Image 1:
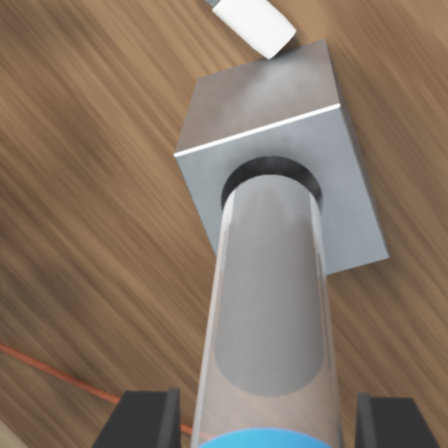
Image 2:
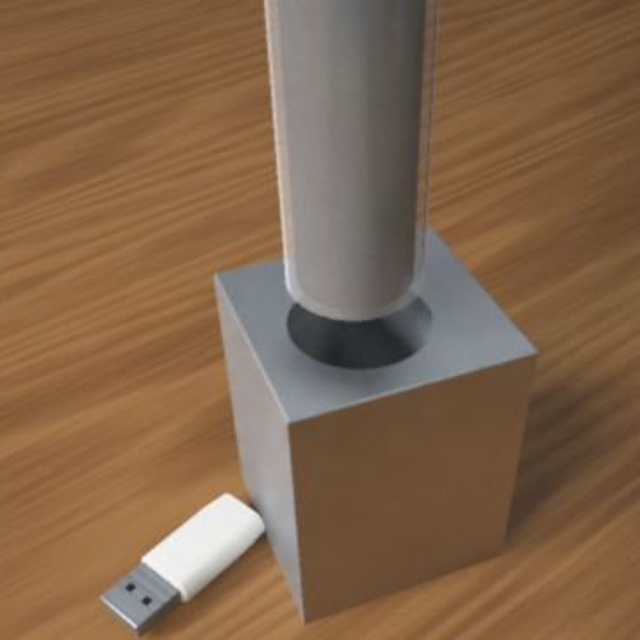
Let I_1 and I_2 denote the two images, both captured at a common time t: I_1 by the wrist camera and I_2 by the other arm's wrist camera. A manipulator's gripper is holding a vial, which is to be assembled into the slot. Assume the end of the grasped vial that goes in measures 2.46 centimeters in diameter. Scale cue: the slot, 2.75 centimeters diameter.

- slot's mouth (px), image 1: (271, 202)
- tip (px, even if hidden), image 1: (271, 216)
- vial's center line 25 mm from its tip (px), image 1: (270, 273)
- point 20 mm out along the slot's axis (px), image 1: (271, 243)
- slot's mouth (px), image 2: (359, 320)
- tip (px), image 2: (355, 282)
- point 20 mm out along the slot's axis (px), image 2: (359, 228)
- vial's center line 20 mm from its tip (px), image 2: (353, 182)
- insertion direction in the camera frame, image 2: [0.00, 0.71, 0.70]
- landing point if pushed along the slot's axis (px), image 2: (355, 321)
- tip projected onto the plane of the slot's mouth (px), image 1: (271, 199)

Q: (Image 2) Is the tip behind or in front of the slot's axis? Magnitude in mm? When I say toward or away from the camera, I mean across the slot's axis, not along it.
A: 0.1 mm in front
